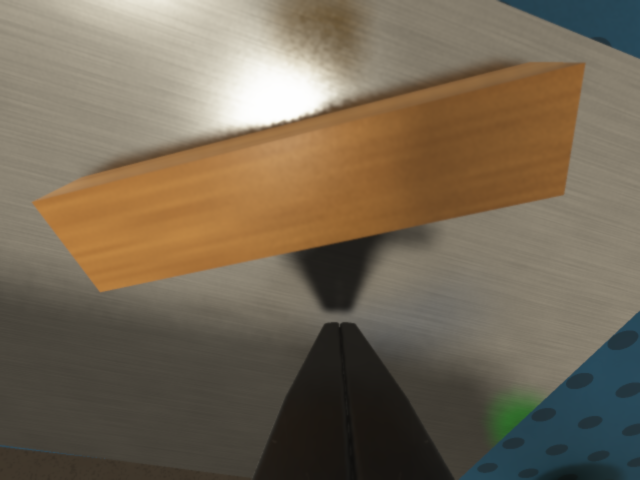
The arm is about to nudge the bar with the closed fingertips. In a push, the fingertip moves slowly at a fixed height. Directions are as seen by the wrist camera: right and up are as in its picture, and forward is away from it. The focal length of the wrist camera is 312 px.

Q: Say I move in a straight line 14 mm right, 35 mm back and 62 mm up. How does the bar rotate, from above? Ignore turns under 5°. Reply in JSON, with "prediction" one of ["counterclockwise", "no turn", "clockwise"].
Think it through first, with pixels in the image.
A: The push goes from (339, 326) to (396, 147).
In the image, it goes mostly up.
The center of mass is at (299, 185). Projected to the push's height, it's at (300, 179).
The push's line passes right of the center of mass.
Pushing up, right of the center of mass, turns it counterclockwise.
Answer: {"prediction": "counterclockwise"}
